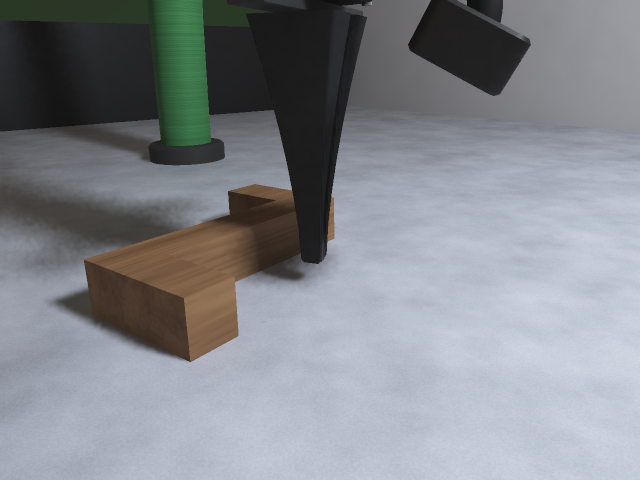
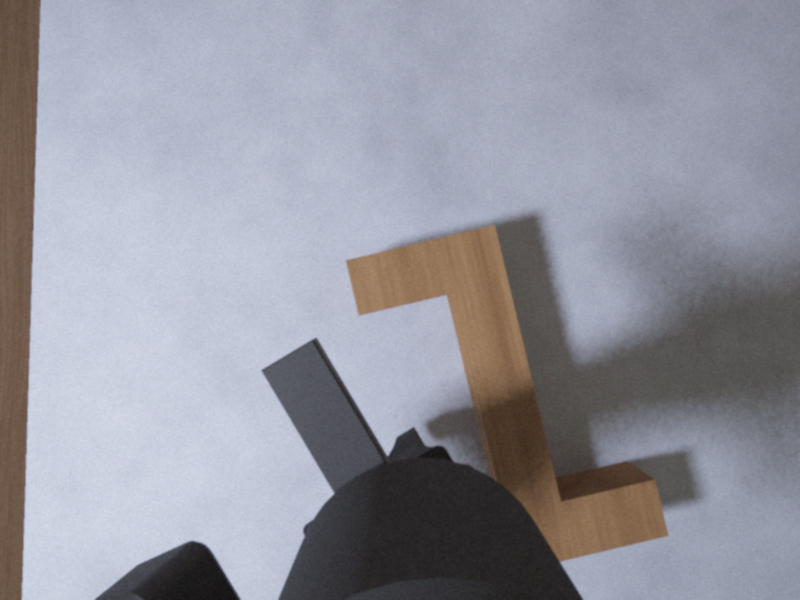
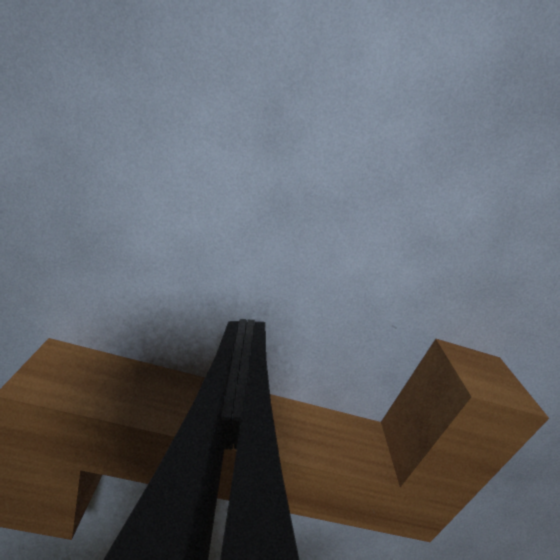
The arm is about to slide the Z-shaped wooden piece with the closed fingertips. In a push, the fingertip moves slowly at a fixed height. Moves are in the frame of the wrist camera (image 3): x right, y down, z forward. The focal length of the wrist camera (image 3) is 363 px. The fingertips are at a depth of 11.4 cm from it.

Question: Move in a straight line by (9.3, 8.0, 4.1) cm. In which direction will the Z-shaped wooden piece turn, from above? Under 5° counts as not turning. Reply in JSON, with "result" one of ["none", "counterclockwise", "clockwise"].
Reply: {"result": "clockwise"}
